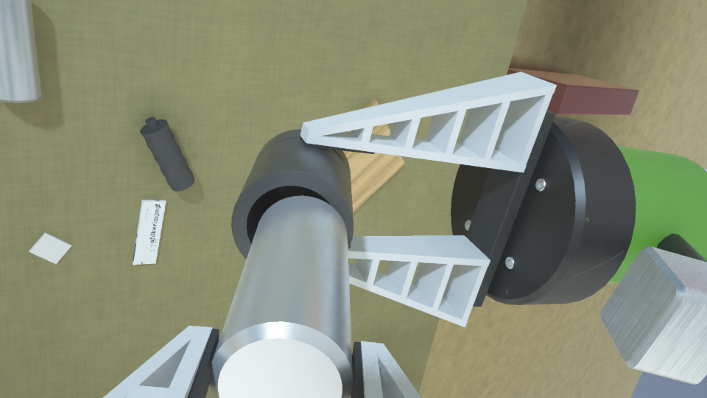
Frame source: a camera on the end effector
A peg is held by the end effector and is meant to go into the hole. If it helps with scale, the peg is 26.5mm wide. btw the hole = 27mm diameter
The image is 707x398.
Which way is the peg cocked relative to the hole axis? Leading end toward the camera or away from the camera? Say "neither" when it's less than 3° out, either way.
neither

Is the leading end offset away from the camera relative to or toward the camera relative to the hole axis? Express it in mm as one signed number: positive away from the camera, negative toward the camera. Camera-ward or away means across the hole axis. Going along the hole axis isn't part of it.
+1.5

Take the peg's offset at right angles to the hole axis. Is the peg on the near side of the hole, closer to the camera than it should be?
No

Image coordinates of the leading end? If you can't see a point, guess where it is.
[302, 234]

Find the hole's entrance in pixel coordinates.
[292, 228]

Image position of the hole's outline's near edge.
[299, 186]

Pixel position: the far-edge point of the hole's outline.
[286, 267]

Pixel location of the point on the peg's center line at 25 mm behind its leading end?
[296, 278]

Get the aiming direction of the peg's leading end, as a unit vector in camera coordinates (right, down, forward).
[-0.03, -0.37, 0.93]

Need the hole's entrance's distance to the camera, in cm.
15.5 cm

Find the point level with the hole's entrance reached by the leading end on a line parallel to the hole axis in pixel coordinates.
[302, 234]

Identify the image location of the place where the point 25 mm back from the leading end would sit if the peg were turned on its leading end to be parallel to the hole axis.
[296, 279]
